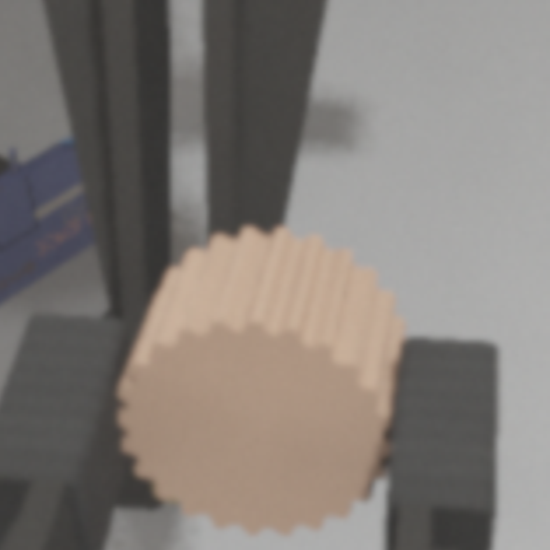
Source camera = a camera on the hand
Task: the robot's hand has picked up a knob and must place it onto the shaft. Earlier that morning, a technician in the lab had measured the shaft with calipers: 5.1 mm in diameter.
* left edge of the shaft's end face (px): x=153, y=484
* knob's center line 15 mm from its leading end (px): x=256, y=423
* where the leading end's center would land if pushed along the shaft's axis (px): x=286, y=303
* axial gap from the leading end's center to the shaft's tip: 6 mm
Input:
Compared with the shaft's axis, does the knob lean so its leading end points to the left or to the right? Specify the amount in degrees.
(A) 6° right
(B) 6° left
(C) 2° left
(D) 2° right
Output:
D
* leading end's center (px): x=280, y=335
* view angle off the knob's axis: 37°
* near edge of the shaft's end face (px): x=176, y=474
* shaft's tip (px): x=173, y=488
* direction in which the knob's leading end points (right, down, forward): [0.09, -0.57, 0.82]
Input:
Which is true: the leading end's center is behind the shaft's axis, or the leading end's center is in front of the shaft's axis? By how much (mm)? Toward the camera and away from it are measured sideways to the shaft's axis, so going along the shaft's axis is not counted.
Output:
in front, 32 mm
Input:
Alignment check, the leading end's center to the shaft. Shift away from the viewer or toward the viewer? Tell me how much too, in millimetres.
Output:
away, 32 mm
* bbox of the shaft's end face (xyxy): [152, 473, 193, 503]
